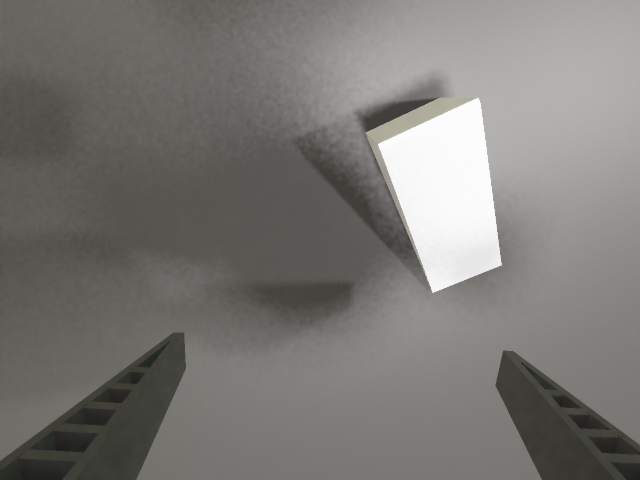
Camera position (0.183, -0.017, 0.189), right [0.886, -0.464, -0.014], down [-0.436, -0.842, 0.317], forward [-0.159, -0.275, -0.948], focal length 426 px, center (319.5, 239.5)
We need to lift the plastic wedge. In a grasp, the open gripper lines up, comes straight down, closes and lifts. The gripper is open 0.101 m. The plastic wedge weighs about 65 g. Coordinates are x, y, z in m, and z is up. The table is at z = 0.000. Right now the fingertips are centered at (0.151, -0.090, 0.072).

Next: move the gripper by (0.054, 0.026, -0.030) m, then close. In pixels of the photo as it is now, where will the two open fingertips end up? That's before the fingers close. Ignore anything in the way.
(298, 185) and (585, 201)

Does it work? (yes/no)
no
